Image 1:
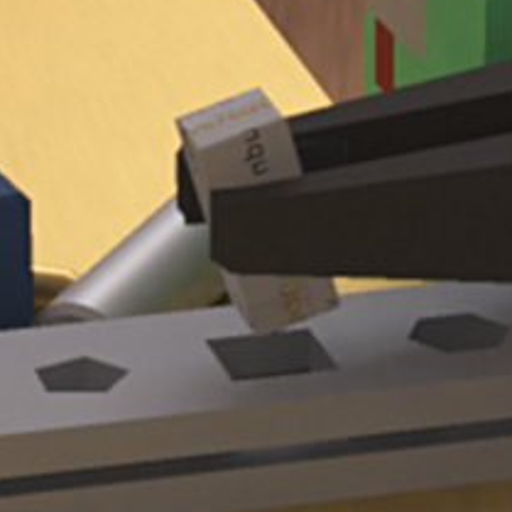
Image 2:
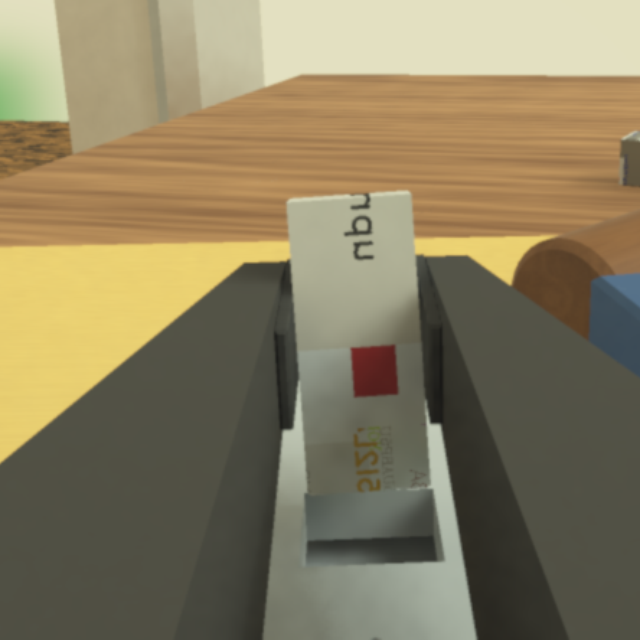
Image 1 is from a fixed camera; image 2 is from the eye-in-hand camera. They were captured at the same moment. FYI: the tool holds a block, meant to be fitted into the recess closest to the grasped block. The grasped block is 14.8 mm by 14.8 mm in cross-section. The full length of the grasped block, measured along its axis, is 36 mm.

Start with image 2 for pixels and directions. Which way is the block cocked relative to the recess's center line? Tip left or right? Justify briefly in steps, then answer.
Tip at [369, 478]
30 mm back along its center line: [352, 242]
If it were straight, that would be at [361, 251]
The difference has a component of 9.0 px left
At about 8.24 px/mm, that's 9.0 / 8.24 = 1.1 mm
Its rear end leans asin(1.1 / 30) = 2° that way, so its tip points right
=> Right

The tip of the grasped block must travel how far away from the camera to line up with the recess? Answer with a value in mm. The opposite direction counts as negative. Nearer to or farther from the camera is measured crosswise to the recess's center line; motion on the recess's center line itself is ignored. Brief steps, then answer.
Image 2: tip at [369, 478], recess at [370, 525]
Image 1: tip at [286, 305], recess at [271, 354]
Let g be the gap along the axis, d the offset away from image 2's camera, and s the offset to the right in image 2
s ≈ 0.0 mm
In image 2 it looks 5.8 mm out along the axis: 0.85 g + 0.52 d = 5.8
In image 1 it looks 2.5 mm across the axis (right is positive): -0.96 d - 0.27 s = 2.5
Solving: g = 8.4 mm, d = -2.6 mm
=> 2.6

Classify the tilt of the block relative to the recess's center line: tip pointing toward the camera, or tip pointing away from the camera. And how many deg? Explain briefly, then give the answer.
If it were straight, the block would be seen about 61° from end-on
It's seen about 77° from end-on
Its rear end leans 77 - 61 = 16° away from the camera, so its tip points toward the camera
=> 16° toward
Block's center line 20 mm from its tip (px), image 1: [254, 201]
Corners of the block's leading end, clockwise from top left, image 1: [235, 304], [313, 274], [338, 307], [258, 338]
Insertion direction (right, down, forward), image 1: [0.04, 0.91, 0.40]
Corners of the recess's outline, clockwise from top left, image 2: [304, 493], [433, 488], [445, 561], [298, 567]
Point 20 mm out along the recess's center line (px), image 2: [365, 385]
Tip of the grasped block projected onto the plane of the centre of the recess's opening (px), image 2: [370, 536]
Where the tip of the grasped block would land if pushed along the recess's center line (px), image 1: [286, 352]
